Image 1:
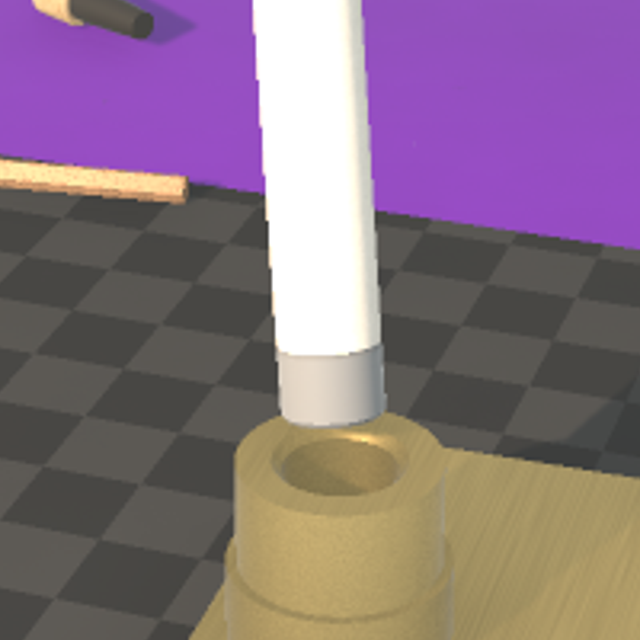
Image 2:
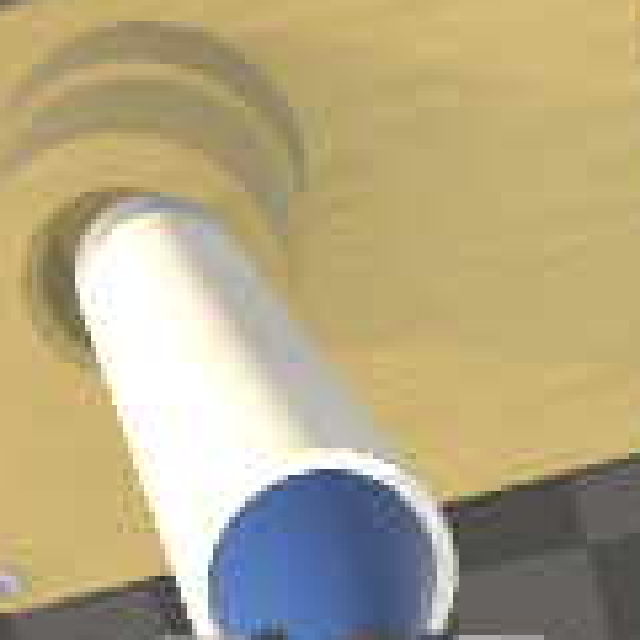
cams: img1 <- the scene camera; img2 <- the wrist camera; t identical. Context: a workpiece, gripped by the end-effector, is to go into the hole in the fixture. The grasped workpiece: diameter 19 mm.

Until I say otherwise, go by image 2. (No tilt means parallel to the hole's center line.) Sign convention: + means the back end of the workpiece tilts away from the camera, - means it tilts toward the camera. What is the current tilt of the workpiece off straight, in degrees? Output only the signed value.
-14

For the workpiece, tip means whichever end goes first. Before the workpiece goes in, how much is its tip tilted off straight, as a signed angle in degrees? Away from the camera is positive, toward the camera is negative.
+14°

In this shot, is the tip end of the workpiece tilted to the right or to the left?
It's tilted to the left.

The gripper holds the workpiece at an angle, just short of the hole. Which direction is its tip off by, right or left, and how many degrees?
Left, 7 degrees

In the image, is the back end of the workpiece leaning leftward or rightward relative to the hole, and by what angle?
Rightward, 7°

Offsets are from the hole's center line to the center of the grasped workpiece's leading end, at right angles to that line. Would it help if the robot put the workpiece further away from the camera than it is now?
Yes

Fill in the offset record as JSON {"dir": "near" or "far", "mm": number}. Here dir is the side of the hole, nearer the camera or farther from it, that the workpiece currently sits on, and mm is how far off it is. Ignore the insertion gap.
{"dir": "near", "mm": 4.9}

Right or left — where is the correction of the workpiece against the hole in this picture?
Left

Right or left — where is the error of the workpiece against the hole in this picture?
Right
